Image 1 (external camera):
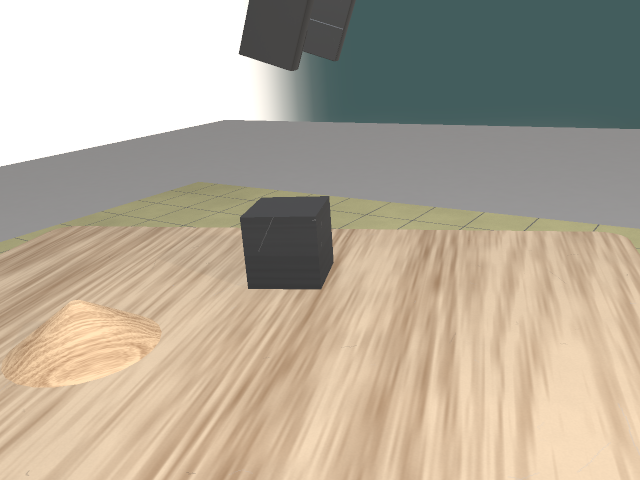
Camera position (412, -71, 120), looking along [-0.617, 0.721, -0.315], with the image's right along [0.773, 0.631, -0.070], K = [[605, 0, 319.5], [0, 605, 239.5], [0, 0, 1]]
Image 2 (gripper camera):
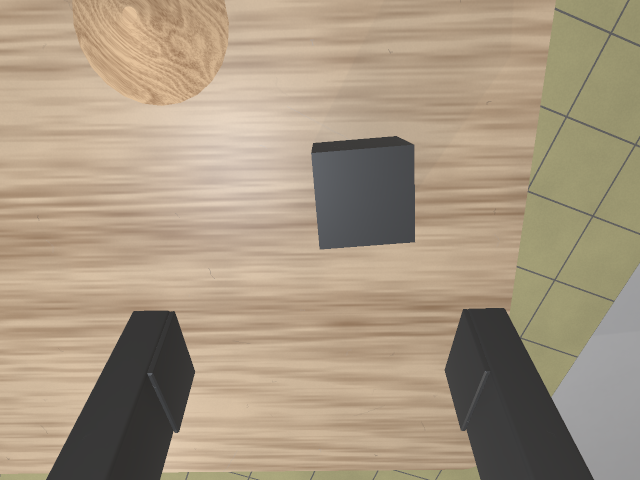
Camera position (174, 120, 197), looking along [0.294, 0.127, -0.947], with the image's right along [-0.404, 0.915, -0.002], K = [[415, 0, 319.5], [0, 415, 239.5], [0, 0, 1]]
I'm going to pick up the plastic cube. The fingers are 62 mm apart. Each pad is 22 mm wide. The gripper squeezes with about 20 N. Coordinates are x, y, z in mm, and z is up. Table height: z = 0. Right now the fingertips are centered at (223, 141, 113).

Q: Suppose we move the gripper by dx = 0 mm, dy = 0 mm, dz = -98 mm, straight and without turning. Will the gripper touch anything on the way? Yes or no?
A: Yes

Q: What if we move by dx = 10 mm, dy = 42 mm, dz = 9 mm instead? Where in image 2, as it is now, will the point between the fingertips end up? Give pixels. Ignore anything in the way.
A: (467, 461)

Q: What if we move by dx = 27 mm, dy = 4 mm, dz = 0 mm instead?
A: (292, 431)

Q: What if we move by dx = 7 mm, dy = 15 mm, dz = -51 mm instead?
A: (350, 294)

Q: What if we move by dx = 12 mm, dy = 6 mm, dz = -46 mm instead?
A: (322, 302)

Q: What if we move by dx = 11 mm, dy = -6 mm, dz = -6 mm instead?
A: (281, 356)

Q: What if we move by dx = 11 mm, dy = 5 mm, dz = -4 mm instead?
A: (318, 376)
